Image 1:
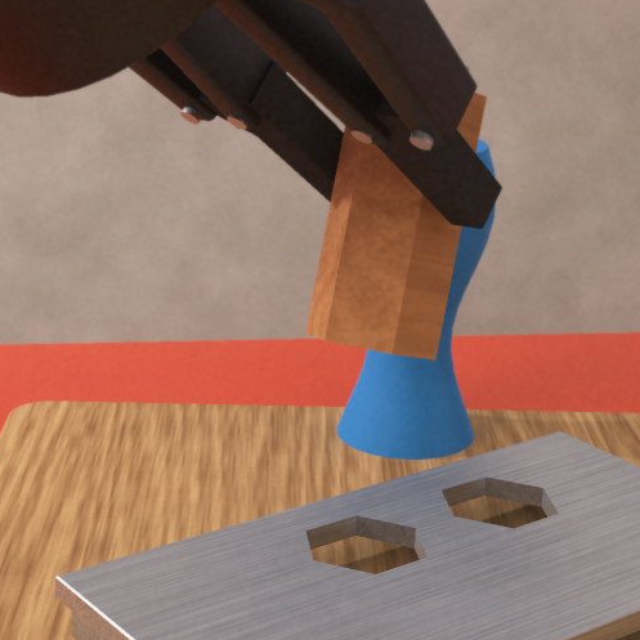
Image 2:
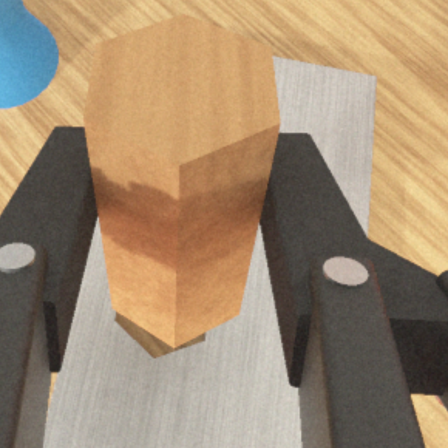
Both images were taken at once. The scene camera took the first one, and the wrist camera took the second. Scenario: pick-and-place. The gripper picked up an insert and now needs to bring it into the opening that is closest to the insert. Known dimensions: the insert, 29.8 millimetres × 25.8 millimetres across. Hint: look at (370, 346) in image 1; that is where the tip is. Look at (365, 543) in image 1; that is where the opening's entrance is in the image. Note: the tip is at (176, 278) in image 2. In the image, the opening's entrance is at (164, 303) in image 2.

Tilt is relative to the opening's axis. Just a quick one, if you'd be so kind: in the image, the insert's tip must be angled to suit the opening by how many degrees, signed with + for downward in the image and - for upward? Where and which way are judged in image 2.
-17.8°
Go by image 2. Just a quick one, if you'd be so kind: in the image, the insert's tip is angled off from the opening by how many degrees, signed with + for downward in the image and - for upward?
+17.8°
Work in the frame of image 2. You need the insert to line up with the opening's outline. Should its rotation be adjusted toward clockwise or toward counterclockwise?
It should be adjusted toward clockwise.
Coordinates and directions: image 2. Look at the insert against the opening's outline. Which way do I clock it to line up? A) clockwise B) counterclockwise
A
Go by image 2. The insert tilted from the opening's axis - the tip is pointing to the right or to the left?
right
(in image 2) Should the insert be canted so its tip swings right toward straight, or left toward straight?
Left
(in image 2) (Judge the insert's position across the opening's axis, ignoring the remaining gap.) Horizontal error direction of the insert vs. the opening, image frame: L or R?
L
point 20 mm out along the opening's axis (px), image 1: (369, 463)
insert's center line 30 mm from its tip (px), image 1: (395, 212)
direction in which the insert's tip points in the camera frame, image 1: [-0.19, 0.98, 0.03]
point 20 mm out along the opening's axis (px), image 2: (169, 293)
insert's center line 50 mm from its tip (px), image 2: (180, 120)
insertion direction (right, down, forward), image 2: [-0.03, 0.41, 0.91]
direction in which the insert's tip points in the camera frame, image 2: [0.03, 0.67, 0.75]
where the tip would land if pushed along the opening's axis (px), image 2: (162, 306)
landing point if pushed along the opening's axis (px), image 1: (361, 544)
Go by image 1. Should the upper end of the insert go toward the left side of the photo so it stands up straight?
Yes
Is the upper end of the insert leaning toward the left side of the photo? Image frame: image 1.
No
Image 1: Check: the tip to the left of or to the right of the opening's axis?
left
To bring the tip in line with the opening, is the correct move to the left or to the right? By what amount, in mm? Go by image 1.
right, 1.1 mm
